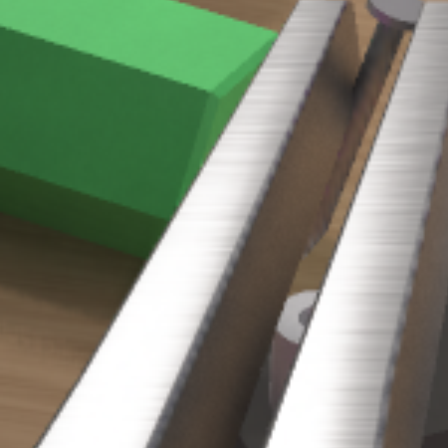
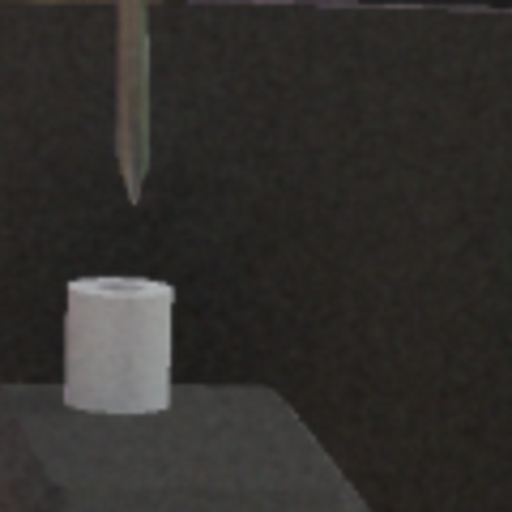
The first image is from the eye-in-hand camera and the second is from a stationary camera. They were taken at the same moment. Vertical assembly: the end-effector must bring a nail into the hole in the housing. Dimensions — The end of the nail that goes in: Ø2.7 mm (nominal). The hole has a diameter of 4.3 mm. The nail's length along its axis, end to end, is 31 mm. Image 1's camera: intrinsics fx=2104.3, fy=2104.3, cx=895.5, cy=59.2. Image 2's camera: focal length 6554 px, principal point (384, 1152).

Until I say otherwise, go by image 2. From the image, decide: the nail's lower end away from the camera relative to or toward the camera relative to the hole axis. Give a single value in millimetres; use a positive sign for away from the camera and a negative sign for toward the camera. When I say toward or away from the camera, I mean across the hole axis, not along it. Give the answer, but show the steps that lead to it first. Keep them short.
Image 2: tip at (134, 204), hole at (120, 287)
Image 1: tip at (301, 258), hole at (320, 318)
Let g be the gap along the axis, d the offset away from image 2's camera, and s the offset to the right in image 2
s ≈ 1.0 mm
In image 2 it looks 7.4 mm out along the axis: 0.98 g + 0.17 d = 7.4
In image 1 it looks -2.2 mm across the axis (right is positive): -0.96 d - 0.27 s = -2.2
Solving: g = 7.2 mm, d = 2.0 mm
Answer: 2.0
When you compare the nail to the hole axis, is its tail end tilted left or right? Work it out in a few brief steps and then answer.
Tip at (134, 204)
10 mm back along its center line: (133, 99)
If it were straight, that would be at (137, 91)
The difference has a component of 4.4 px left
At about 11.31 px/mm, that's 4.4 / 11.31 = 0.4 mm
Its tail end leans asin(0.4 / 10) = 2° that way, so its tip points right
Answer: left
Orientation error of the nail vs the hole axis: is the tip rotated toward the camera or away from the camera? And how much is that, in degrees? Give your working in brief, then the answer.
If it were straight, the nail would be seen about 81° from end-on
It's seen about 66° from end-on
Its tail end leans 81 - 66 = 15° toward the camera, so its tip points away from the camera
Answer: away, 15°
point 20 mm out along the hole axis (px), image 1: (330, 157)
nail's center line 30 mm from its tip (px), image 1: (397, 12)
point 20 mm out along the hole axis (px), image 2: (127, 62)
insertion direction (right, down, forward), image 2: [-0.04, 0.95, 0.30]
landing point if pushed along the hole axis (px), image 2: (131, 283)
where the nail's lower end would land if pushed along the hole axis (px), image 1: (297, 314)
